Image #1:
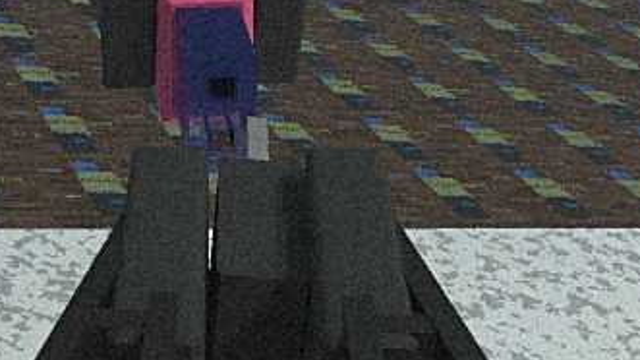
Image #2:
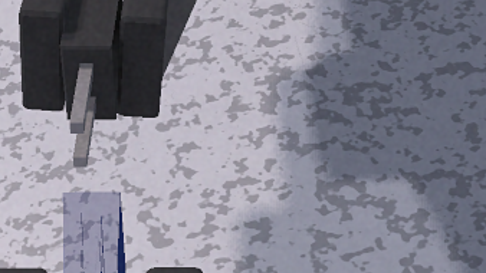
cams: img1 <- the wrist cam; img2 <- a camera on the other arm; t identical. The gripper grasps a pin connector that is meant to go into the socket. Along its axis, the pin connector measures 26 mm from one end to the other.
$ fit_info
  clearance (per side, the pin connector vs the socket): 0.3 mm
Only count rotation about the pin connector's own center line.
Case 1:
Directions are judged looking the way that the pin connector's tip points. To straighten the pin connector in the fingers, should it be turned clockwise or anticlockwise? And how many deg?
anticlockwise, 4 degrees
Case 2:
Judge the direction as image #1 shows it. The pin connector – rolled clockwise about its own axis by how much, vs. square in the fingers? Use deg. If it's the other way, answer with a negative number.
+4
